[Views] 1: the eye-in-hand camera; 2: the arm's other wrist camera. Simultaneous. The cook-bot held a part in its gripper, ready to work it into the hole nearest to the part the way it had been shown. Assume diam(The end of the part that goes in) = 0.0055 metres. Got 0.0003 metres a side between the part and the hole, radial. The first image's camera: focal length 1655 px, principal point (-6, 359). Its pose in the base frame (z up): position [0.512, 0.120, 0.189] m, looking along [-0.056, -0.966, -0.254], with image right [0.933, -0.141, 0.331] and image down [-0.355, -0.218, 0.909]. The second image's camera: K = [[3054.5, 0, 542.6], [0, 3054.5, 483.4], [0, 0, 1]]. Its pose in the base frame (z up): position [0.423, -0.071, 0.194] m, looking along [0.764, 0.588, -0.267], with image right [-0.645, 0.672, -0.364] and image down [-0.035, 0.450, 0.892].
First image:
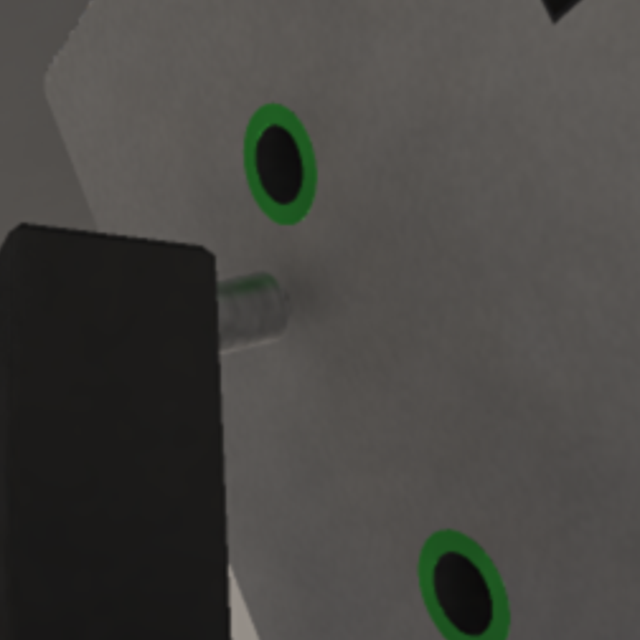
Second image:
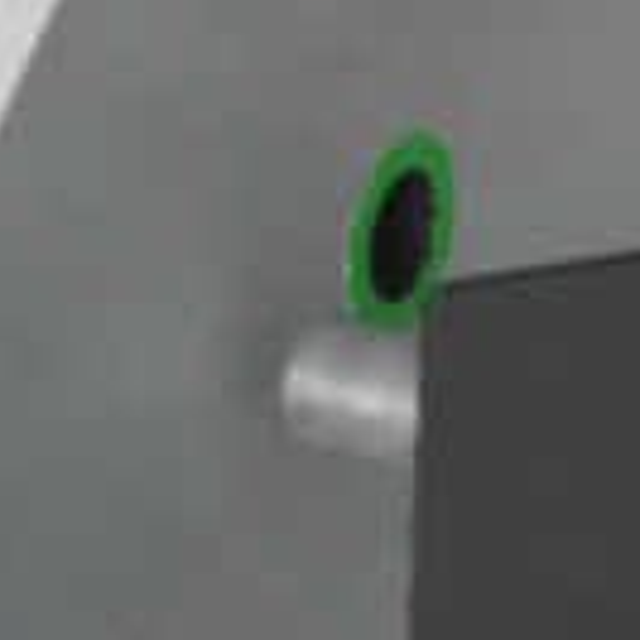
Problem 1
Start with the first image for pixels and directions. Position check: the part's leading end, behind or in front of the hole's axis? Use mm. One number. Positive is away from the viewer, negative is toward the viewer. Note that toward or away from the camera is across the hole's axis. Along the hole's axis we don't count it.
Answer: +2
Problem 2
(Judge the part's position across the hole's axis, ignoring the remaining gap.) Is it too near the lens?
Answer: No
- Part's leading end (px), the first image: (275, 304)
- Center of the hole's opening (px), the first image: (279, 164)
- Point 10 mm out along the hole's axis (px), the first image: (166, 187)
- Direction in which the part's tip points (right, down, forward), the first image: [0.89, -0.21, 0.40]
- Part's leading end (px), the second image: (303, 370)
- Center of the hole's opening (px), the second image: (402, 235)
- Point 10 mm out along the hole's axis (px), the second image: (604, 283)
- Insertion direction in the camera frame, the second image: [-0.88, -0.24, 0.41]
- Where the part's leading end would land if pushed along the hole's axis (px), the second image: (276, 363)
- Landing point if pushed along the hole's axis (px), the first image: (290, 300)
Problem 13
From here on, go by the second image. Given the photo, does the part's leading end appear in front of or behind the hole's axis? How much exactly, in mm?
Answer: In front, 8 mm
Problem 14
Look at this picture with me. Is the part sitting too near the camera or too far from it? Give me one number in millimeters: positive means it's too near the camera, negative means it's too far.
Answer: +8 mm
